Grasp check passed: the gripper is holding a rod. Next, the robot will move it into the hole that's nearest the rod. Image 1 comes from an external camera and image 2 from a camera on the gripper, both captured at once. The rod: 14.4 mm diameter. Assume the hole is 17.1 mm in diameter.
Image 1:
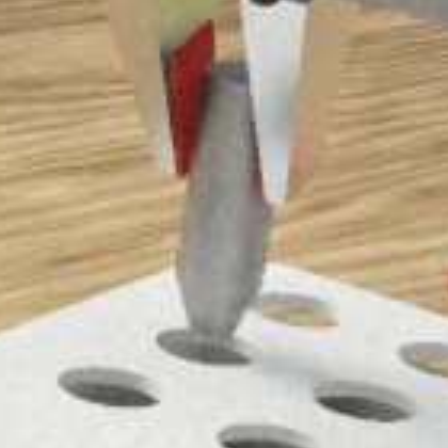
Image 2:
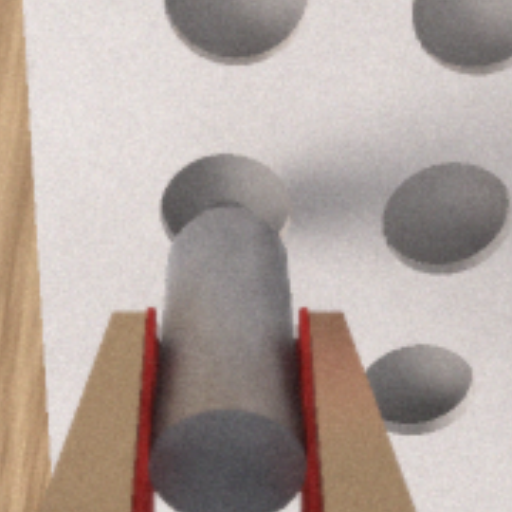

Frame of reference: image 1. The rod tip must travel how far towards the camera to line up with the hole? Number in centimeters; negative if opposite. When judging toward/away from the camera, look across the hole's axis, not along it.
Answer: -0.01

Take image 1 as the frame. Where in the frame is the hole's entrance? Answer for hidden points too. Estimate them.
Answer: (207, 346)

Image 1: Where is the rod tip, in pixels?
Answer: (211, 328)

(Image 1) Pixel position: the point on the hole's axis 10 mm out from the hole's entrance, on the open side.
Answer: (216, 287)

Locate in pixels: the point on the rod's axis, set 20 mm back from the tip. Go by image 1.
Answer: (228, 208)

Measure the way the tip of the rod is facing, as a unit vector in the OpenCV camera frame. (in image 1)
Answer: [-0.14, 0.98, 0.12]

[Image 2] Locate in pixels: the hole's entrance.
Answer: (226, 212)

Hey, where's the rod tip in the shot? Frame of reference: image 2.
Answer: (227, 225)

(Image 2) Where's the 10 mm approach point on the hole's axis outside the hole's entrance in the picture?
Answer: (226, 254)

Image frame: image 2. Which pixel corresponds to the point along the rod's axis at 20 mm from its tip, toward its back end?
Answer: (227, 320)

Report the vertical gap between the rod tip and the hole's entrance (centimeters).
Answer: 0.32

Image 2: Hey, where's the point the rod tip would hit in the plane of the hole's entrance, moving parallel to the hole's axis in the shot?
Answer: (227, 212)

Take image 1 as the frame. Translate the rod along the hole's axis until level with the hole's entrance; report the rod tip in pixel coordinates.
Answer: (208, 347)

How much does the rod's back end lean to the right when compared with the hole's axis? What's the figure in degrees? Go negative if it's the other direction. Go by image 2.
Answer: -0.2
